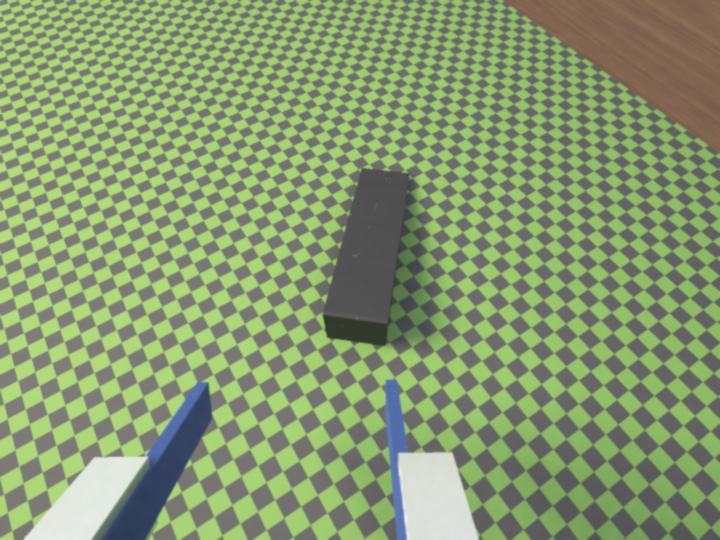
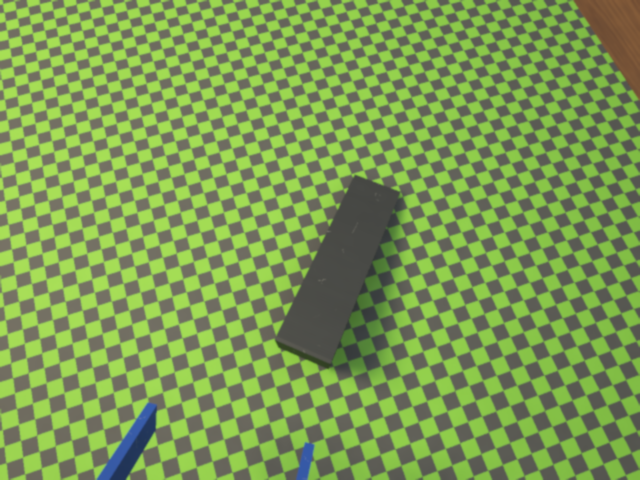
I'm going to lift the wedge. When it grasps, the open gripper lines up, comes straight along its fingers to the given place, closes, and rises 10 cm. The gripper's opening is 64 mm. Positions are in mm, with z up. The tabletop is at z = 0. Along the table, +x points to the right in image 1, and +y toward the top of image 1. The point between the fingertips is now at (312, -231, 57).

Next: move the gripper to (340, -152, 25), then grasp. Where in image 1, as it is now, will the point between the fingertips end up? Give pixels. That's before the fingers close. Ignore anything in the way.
(371, 259)

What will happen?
It's held firmly, and lifts cleanly.
